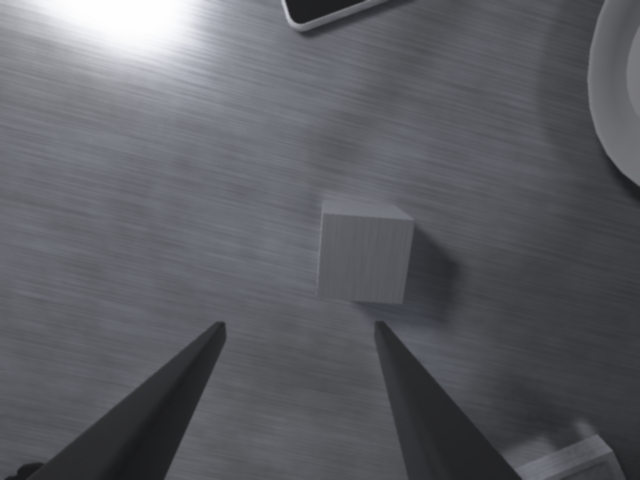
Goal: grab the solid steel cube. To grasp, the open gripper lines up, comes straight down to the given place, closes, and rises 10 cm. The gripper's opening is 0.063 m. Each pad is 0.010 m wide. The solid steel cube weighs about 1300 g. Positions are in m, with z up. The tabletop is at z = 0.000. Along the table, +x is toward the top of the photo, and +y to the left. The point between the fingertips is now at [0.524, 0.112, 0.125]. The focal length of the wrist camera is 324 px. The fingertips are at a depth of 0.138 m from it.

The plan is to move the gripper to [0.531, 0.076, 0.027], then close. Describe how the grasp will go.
It's held firmly, and lifts cleanly.

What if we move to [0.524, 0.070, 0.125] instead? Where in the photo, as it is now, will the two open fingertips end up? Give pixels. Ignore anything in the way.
[324, 330] and [474, 330]

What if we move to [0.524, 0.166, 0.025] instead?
[191, 256] and [278, 256]

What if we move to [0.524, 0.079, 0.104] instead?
[305, 307] and [435, 307]

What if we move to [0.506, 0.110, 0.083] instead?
[253, 317] and [365, 317]

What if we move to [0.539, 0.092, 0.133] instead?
[267, 306] and [430, 305]

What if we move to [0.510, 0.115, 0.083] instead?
[244, 313] and [356, 312]

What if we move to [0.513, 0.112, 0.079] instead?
[251, 304] and [361, 304]
